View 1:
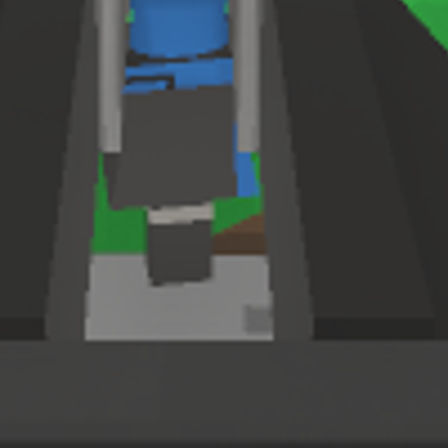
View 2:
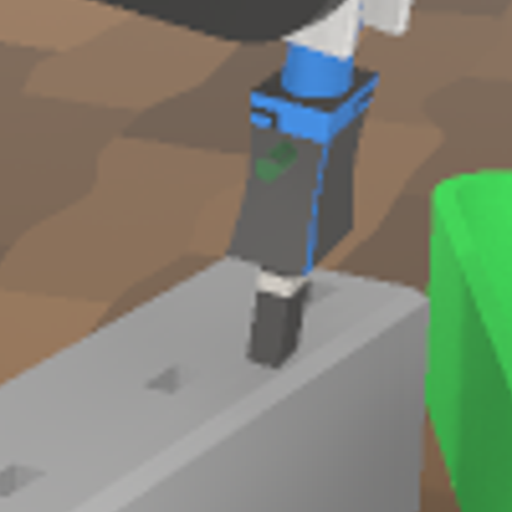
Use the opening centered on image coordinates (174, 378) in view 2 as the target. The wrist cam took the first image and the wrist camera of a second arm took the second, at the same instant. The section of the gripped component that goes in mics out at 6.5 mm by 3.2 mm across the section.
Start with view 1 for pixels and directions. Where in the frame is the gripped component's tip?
(179, 273)

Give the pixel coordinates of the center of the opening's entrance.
(278, 320)

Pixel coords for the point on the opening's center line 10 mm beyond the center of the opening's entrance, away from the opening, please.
(282, 246)

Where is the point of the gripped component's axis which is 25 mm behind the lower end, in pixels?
(179, 63)

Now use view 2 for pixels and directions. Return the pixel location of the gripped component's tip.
(272, 354)

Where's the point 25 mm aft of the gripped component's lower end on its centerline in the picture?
(311, 109)

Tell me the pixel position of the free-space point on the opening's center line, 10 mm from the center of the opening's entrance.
(175, 278)

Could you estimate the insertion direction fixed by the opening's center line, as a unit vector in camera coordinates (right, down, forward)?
[-0.04, 0.87, 0.48]

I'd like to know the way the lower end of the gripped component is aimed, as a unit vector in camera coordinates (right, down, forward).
[-0.17, 0.84, 0.51]

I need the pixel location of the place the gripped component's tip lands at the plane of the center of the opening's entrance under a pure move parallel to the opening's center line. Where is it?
(272, 358)

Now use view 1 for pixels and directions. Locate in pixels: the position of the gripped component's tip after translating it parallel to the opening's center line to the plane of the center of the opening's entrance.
(179, 275)

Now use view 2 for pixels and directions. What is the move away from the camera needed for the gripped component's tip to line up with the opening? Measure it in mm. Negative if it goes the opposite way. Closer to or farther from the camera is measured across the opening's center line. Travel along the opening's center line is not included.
-6.3

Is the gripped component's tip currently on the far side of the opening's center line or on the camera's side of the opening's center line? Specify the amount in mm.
far side, 6.3 mm

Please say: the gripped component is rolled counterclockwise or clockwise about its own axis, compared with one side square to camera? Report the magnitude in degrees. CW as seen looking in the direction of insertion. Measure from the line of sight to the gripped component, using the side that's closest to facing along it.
Unclear from this view: somewhere between 40° clockwise and 4° clockwise. A closer look or another angle would help.

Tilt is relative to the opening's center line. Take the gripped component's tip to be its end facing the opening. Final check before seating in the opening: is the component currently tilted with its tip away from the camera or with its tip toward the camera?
It is tilted with its tip 3° away from the camera.

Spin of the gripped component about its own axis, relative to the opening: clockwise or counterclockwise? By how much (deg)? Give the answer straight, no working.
counterclockwise, 9°

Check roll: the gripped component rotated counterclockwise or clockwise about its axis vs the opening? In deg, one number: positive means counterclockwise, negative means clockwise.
+9

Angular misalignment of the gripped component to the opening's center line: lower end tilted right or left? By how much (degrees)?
left, 7°

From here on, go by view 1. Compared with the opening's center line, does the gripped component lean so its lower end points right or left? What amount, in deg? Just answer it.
right, 1°

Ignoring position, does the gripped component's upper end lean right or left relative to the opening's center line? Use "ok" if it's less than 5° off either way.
ok
